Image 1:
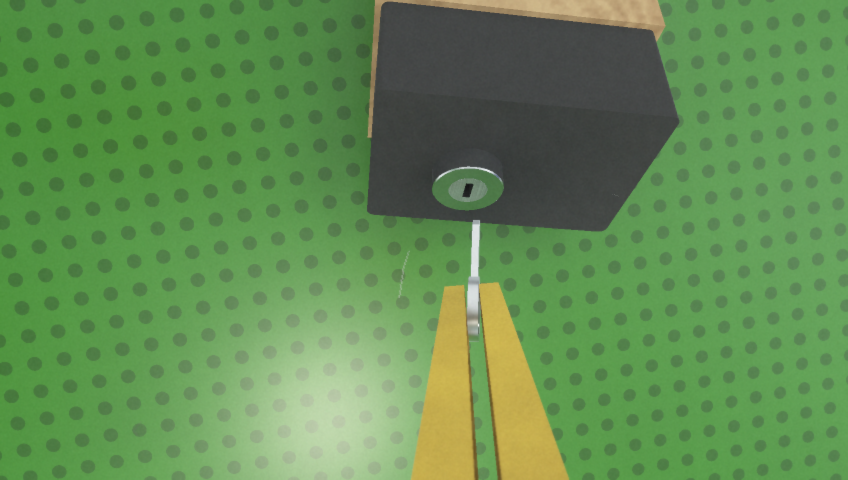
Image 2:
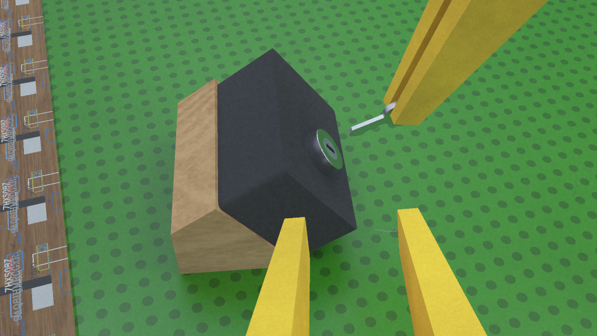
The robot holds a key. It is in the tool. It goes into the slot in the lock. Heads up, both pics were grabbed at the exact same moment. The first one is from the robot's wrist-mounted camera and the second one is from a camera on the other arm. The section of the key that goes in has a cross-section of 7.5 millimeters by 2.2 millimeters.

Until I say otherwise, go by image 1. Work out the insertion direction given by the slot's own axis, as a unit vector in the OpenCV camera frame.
[0.01, -0.85, 0.53]
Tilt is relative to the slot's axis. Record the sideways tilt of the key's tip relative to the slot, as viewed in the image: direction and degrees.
Right, 3°
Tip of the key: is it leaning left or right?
Right.
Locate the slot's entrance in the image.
(467, 190)
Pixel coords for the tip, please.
(476, 221)
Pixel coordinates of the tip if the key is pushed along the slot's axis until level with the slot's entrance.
(475, 190)
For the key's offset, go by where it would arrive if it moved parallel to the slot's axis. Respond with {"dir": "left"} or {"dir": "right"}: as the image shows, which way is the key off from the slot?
{"dir": "right"}
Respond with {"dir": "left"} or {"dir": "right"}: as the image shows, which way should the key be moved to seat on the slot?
{"dir": "left"}
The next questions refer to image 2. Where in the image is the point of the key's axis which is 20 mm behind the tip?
(383, 120)
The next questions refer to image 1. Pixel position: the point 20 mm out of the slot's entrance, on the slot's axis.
(469, 239)
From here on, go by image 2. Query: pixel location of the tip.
(349, 133)
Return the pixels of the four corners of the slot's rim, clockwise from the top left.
(325, 143), (334, 150), (334, 154), (326, 146)
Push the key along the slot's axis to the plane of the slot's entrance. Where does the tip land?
(329, 145)
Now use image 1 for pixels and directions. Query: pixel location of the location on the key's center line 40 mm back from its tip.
(473, 338)
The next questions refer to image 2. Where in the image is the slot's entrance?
(330, 148)
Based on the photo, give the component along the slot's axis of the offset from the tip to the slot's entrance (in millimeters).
13.0 mm
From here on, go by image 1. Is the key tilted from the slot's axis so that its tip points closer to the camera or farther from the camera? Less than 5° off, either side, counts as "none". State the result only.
closer
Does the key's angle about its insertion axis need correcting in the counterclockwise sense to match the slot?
No.
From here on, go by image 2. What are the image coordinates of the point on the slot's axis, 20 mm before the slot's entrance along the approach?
(361, 131)
